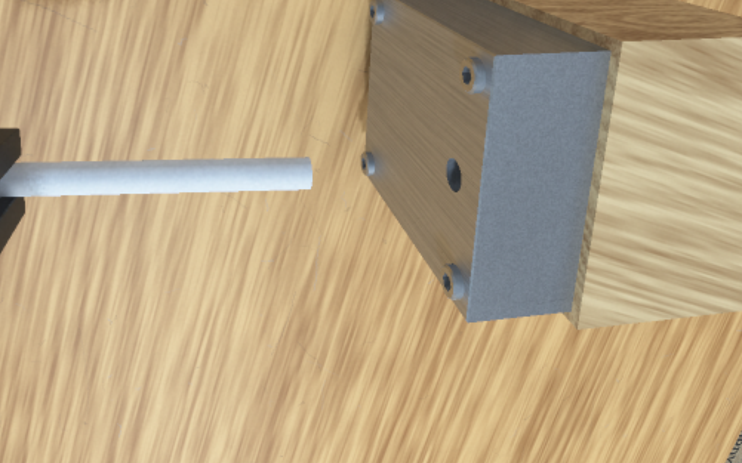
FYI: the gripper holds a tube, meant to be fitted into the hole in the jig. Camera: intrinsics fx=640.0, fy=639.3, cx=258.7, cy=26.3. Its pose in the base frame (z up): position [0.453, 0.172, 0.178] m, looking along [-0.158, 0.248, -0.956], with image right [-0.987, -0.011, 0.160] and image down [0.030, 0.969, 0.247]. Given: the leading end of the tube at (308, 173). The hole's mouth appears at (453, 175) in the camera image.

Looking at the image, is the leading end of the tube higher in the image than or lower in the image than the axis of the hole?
higher

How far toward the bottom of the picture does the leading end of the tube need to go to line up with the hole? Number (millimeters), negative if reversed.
2

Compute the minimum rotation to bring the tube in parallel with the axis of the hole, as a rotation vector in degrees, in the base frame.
[0, -2, 2]

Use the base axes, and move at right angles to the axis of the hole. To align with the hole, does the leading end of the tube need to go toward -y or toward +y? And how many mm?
3 mm +y

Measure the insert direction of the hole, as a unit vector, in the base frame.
[-1.00, 0.00, 0.00]

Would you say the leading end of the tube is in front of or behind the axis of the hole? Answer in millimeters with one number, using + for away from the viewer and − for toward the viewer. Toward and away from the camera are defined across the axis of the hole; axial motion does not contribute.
-1

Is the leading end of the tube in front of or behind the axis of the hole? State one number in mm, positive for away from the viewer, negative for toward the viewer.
-1

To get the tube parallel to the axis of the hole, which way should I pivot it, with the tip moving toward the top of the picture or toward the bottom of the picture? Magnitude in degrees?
3 degrees up

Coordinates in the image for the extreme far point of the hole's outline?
(446, 175)

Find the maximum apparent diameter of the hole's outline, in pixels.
34

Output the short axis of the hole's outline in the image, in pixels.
15

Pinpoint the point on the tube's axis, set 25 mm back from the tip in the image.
(178, 175)

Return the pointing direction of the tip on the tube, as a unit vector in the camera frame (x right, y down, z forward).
[0.99, 0.01, 0.13]

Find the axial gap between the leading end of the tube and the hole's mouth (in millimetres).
30

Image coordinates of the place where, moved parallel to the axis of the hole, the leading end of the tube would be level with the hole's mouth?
(454, 163)
